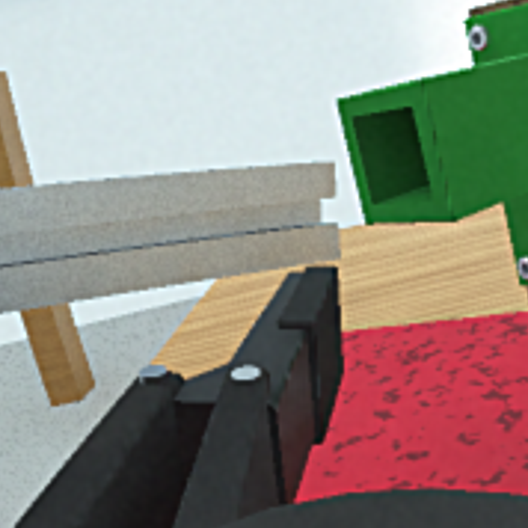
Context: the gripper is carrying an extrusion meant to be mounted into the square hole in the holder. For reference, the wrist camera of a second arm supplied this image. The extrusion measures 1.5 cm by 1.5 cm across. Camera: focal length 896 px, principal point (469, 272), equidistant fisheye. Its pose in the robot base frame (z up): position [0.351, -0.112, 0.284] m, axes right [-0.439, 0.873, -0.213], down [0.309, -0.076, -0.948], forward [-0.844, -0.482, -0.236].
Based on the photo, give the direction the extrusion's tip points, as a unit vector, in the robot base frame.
[-0.94, 0.29, -0.19]
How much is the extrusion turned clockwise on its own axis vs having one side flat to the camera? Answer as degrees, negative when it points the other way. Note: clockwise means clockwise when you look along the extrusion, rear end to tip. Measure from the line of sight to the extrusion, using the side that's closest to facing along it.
4
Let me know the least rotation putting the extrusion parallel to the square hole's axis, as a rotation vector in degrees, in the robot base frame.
[3, 10, 0]
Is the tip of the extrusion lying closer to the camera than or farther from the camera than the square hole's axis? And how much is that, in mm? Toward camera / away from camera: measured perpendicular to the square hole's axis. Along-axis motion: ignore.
4.8 mm closer
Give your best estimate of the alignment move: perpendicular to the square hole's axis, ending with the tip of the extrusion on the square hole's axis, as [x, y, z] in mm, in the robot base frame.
[-1.5, -5.0, 3.2]
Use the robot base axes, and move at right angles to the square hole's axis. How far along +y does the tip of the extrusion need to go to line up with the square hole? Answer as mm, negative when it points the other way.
-5.0
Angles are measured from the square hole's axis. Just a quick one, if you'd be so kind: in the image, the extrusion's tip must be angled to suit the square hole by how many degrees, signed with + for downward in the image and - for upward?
-11°
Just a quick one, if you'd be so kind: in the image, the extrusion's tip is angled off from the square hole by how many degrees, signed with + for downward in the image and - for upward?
+11°
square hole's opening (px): (391, 157)
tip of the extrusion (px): (309, 209)
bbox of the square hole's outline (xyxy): [351, 105, 433, 205]
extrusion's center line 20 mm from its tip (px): (198, 222)
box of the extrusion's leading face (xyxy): [280, 161, 341, 259]
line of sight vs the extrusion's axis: 55°
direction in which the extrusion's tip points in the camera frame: [0.70, -0.13, 0.70]
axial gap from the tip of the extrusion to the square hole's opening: 23.4 mm
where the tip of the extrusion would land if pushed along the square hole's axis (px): (414, 173)
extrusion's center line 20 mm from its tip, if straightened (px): (203, 248)
